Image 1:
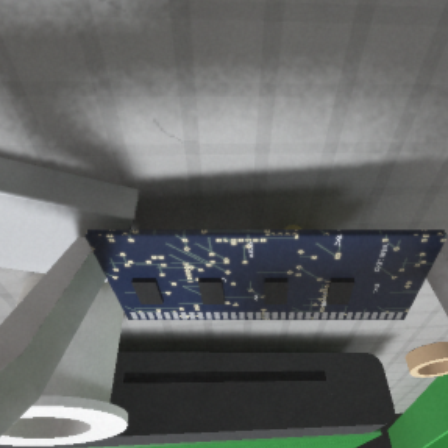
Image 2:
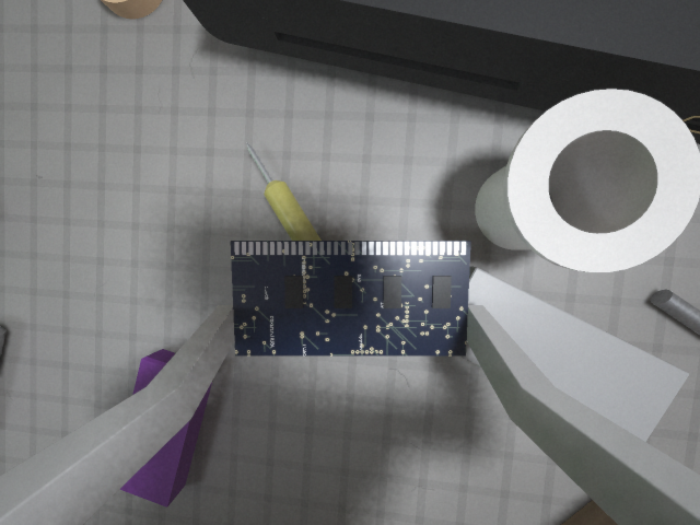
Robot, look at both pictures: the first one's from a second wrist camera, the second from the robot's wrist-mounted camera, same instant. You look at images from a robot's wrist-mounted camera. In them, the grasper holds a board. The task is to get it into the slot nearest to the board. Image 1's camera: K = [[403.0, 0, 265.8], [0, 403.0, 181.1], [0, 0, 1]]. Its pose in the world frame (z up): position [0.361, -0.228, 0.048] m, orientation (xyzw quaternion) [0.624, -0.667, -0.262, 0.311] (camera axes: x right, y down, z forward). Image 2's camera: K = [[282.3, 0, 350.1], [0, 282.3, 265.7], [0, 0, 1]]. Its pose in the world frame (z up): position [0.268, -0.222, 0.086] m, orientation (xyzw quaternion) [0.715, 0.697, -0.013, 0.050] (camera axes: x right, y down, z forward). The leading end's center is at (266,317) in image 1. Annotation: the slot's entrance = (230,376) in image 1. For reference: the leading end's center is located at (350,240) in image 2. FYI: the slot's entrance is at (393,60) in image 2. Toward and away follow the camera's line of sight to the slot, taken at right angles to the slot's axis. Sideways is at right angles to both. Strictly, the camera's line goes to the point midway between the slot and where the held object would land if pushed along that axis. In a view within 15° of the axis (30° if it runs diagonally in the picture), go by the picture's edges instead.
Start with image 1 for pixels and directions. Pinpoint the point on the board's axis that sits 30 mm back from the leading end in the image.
(266,244)
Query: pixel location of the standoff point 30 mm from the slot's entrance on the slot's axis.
(250,342)
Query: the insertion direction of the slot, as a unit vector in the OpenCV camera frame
[-0.25, 0.67, 0.70]
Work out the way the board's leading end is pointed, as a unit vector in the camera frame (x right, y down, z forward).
[0.00, 0.71, 0.71]
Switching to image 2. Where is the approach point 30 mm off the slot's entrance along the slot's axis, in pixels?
(366,167)
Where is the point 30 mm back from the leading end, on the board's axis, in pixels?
(350,342)
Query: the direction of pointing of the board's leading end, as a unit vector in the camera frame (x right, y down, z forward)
[0.00, -0.99, -0.10]
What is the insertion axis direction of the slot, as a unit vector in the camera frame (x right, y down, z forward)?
[0.25, -0.97, -0.07]
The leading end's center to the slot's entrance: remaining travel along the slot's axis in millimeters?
51.2 mm
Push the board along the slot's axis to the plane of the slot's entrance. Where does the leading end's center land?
(398,56)
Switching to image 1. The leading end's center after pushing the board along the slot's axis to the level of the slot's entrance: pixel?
(228,382)
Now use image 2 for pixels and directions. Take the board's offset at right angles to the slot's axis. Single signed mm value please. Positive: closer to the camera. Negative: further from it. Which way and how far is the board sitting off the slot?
2.0
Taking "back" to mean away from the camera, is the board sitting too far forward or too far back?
too far forward
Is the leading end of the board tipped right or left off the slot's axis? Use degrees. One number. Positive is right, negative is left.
-15
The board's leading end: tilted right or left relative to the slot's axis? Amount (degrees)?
left, 15°
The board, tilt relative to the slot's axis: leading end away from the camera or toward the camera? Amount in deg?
toward, 1°
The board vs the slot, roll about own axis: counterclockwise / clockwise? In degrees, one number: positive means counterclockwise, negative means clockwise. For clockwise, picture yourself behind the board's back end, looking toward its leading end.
-5
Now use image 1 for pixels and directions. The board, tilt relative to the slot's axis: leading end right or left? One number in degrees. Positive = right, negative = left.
+13
